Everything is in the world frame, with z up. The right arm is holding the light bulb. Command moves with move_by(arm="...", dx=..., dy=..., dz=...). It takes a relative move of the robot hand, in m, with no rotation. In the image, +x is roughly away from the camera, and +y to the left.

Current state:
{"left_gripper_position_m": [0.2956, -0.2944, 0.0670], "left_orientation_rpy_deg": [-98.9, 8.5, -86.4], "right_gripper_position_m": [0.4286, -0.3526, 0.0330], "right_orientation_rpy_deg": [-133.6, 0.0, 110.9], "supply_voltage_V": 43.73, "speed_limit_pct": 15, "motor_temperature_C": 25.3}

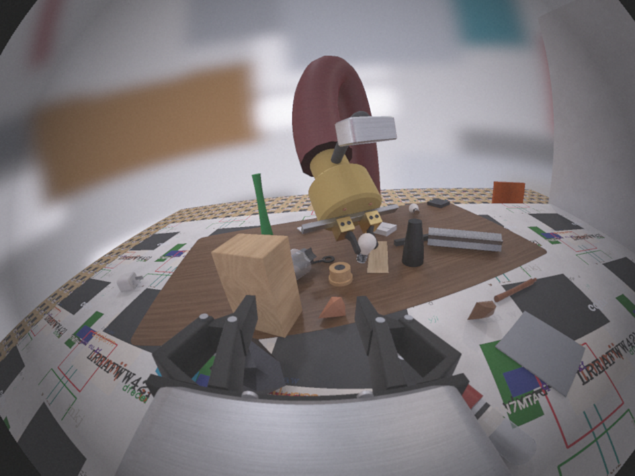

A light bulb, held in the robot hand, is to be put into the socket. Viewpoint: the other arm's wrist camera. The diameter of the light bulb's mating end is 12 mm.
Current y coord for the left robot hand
-0.2944
